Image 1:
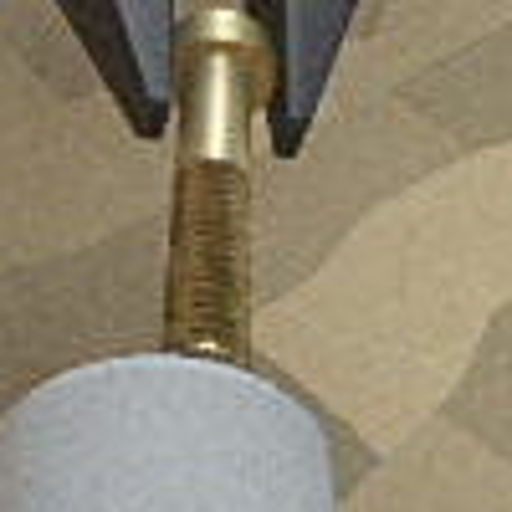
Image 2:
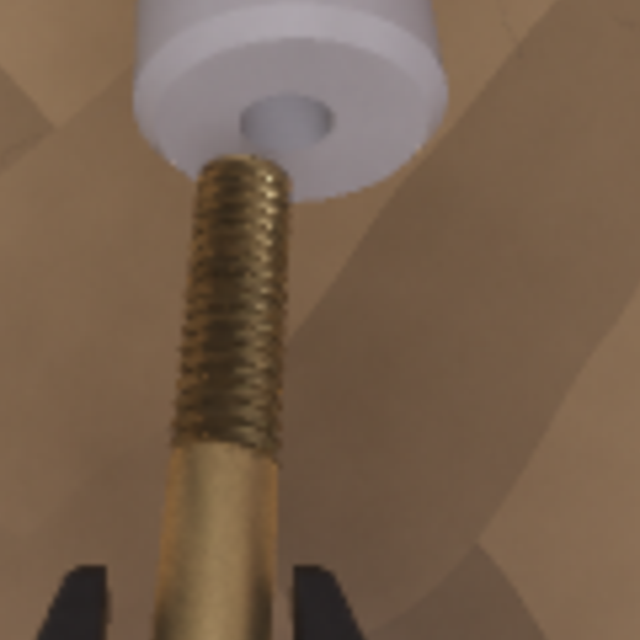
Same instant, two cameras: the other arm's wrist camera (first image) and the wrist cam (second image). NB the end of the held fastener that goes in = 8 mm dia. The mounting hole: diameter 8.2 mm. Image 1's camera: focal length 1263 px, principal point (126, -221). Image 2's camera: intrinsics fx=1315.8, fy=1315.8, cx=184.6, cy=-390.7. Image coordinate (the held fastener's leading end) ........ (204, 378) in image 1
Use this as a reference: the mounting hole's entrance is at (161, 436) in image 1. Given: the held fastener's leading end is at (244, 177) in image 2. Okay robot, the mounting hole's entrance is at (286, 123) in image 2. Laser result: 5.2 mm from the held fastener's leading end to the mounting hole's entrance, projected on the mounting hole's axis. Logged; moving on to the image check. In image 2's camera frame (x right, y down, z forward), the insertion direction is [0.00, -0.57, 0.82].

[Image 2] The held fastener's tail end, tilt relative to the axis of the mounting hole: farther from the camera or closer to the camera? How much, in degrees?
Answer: Farther, 4°
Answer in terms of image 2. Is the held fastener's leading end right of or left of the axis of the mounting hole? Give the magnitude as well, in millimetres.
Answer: Left, 3.7 mm
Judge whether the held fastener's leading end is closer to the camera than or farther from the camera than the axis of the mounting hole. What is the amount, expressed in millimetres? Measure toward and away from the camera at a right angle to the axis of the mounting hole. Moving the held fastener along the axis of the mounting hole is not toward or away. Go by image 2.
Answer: Closer, 0.4 mm
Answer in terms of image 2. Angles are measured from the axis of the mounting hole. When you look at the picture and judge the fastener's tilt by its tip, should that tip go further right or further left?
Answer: The tip should go further left.
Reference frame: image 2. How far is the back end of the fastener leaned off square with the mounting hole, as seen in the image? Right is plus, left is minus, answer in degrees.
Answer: -6°
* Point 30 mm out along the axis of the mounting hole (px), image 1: (155, 138)
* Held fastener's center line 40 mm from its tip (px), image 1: (217, 55)
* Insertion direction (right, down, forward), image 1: [0.00, 0.57, -0.82]
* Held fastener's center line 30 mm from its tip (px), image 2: (212, 617)
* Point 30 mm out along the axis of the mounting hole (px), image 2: (312, 519)
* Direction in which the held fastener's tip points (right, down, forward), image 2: [0.10, -0.62, 0.78]
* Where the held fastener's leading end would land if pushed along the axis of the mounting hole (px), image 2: (242, 121)
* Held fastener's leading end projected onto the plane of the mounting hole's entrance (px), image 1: (207, 440)
